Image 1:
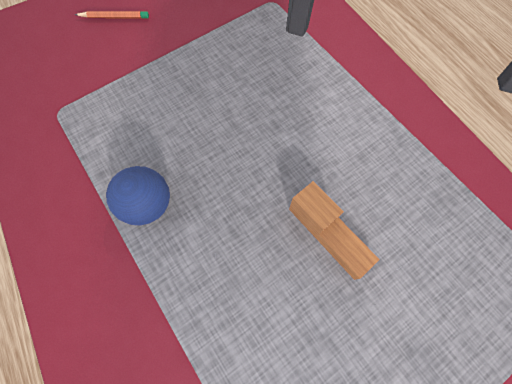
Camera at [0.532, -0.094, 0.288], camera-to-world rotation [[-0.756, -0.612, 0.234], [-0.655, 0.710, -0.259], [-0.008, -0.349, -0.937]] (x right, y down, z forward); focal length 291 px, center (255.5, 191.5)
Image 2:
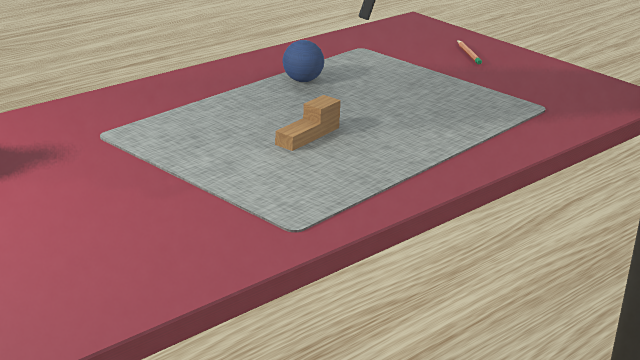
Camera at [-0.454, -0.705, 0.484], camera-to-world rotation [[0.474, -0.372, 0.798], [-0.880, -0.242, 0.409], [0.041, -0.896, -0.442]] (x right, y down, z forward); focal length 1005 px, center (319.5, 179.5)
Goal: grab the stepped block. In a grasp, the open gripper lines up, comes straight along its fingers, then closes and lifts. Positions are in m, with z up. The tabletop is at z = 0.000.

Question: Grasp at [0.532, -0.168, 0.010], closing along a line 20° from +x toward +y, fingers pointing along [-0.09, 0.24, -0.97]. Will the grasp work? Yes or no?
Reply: No
